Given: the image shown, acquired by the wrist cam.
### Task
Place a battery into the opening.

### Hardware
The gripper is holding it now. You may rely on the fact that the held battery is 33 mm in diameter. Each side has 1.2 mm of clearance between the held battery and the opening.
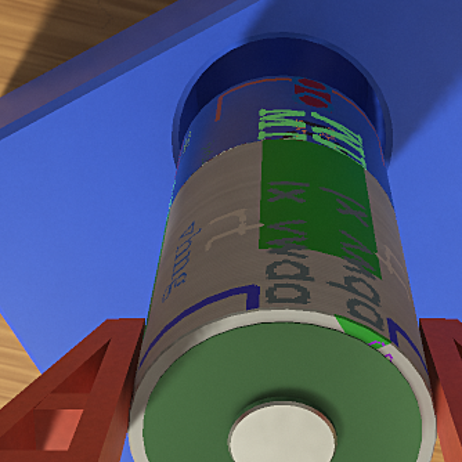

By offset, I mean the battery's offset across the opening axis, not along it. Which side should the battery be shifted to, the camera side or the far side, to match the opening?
The camera side, 2 mm.
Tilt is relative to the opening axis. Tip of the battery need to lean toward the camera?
No
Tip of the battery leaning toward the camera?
Yes
